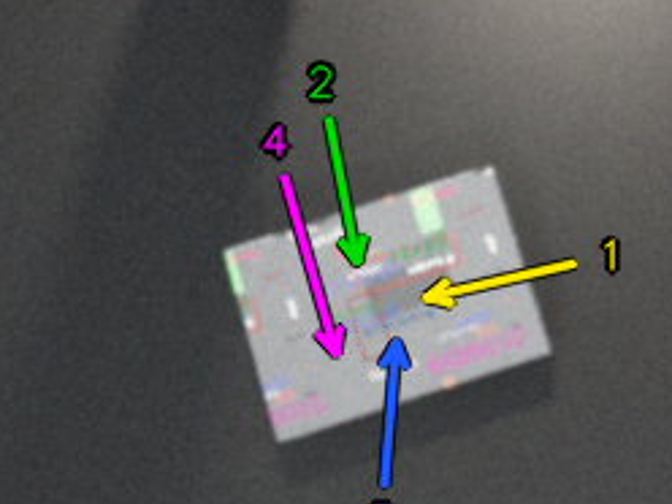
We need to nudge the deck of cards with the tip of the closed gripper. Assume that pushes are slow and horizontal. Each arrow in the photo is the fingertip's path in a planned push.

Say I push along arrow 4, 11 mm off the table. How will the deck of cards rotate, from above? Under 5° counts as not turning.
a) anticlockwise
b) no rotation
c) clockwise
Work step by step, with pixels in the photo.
The push goes from (284, 177) to (335, 352).
In the photo, it goes mostly down.
The center of mass is at (392, 302).
The push's line passes left of the center of mass.
Pushing down, left of the center of mass, turns it counterclockwise.
Answer: a
